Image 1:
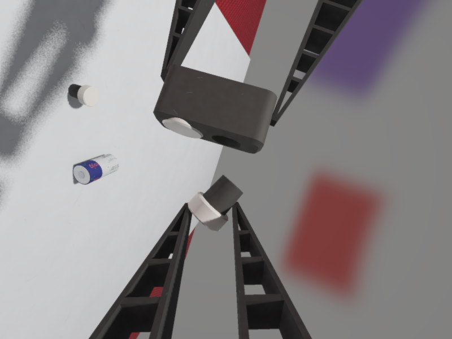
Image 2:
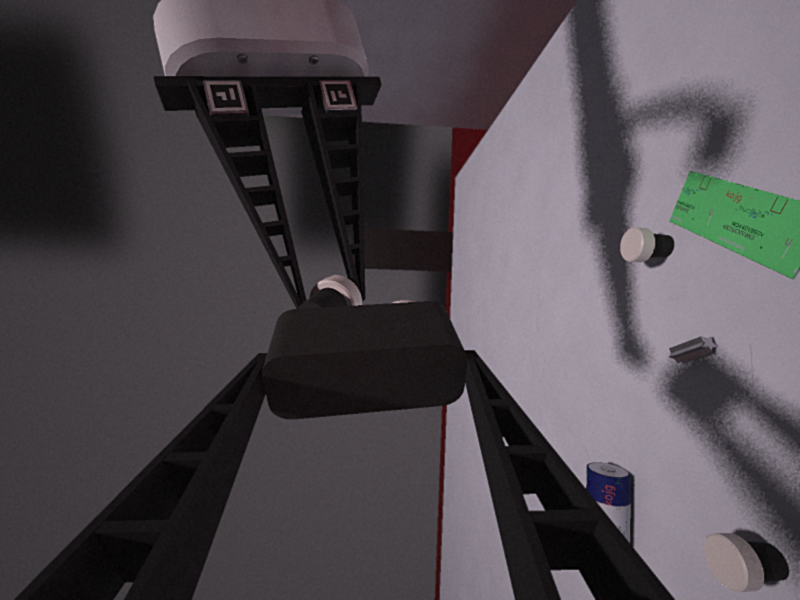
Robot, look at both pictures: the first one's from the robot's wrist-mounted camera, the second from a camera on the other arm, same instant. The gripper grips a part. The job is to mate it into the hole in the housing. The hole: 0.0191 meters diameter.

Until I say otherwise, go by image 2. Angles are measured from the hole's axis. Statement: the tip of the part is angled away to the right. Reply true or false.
false
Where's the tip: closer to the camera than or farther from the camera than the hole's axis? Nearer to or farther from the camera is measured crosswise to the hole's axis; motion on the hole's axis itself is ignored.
farther
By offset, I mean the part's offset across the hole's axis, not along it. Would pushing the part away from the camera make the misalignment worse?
Yes
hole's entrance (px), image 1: (226, 141)
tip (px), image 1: (233, 183)
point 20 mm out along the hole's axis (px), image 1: (216, 173)
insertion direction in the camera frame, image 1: [0.29, -0.95, 0.14]
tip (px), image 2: (312, 319)
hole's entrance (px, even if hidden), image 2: (334, 332)
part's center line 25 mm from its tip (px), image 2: (337, 299)
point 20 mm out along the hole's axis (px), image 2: (335, 308)
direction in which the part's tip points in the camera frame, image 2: [-0.32, 0.35, -0.88]
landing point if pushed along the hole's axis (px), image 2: (308, 347)
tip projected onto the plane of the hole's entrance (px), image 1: (243, 149)
